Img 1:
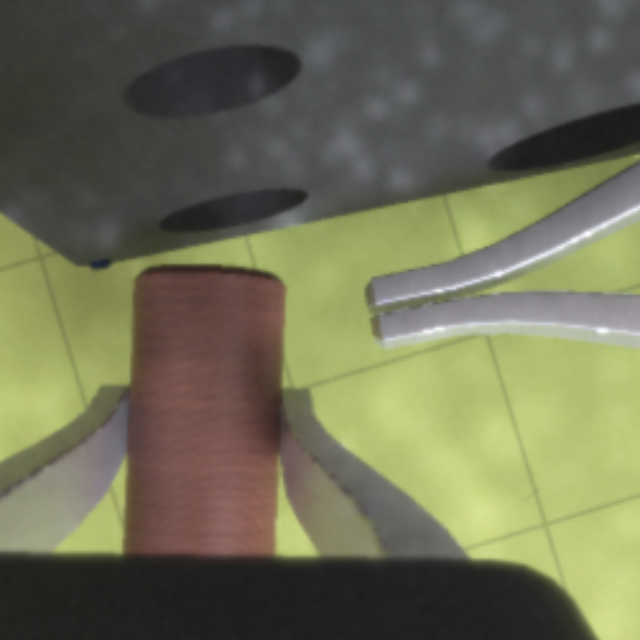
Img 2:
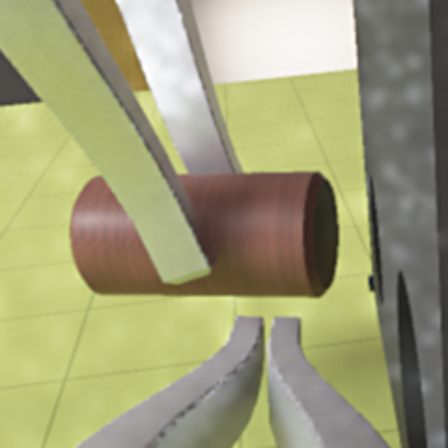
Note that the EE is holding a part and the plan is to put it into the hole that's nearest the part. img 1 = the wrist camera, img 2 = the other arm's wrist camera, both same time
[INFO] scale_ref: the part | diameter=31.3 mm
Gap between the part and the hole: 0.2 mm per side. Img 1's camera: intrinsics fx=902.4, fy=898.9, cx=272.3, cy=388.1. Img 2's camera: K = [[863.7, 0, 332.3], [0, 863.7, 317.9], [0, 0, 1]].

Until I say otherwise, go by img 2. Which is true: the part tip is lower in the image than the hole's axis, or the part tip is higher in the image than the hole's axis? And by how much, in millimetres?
2.6 mm higher
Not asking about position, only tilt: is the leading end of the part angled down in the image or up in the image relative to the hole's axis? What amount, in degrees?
5 degrees down
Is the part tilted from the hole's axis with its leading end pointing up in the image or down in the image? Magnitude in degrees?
5 degrees down
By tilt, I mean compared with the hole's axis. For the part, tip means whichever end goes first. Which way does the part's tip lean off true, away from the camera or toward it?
Toward
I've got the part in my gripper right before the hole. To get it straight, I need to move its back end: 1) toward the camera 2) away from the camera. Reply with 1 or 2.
1
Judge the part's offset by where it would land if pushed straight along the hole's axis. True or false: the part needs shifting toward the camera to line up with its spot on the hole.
True
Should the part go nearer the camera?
Yes
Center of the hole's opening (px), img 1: [233, 211]
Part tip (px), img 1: [210, 273]
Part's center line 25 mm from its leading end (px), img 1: [206, 394]
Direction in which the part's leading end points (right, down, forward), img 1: [0.04, -1.00, 0.01]
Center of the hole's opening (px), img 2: [376, 241]
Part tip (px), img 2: [327, 234]
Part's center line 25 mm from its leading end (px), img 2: [231, 235]
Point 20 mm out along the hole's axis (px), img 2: [292, 248]
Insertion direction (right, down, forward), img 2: [1.00, -0.09, -0.01]
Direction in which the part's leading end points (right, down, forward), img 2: [0.97, 0.02, -0.23]
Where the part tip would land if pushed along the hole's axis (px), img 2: [374, 230]
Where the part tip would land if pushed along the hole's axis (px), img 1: [199, 218]
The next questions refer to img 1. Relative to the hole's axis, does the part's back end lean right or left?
Left
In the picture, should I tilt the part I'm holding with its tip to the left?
Yes
